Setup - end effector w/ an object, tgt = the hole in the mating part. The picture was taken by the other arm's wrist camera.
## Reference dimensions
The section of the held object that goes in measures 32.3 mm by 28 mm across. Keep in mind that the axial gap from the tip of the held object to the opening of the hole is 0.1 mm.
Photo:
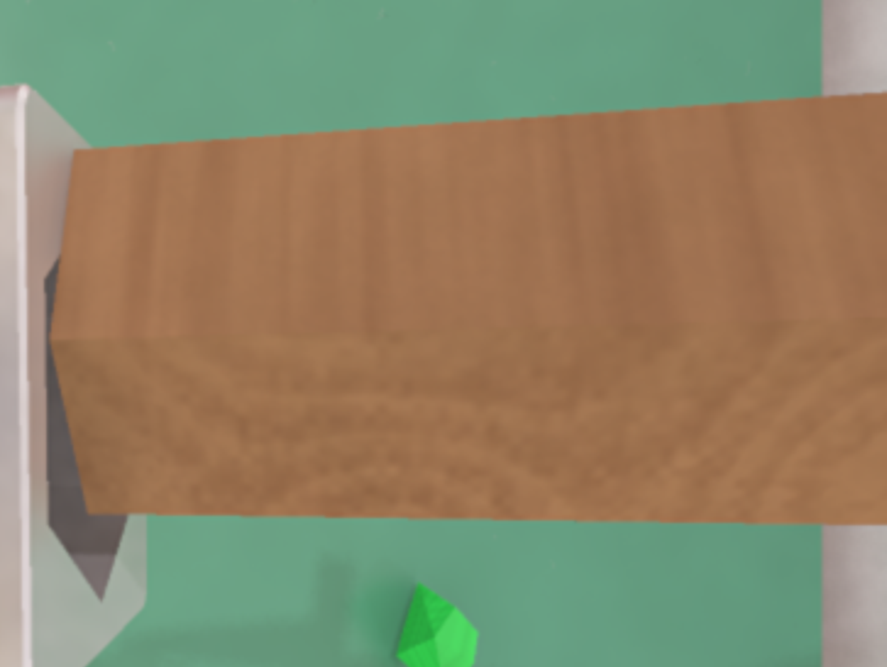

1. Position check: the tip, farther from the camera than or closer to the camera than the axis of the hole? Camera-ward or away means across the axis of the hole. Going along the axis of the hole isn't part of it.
farther
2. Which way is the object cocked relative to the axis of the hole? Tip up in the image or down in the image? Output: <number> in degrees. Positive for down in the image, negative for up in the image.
0
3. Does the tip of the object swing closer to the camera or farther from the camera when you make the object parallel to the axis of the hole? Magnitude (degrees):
0°
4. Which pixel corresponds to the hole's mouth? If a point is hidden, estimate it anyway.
(99,401)
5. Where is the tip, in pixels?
(106,332)
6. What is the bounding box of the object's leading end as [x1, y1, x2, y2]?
[53, 153, 143, 508]
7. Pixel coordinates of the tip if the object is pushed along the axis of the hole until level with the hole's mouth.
(104,332)
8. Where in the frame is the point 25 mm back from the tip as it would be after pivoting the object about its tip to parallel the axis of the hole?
(411,323)
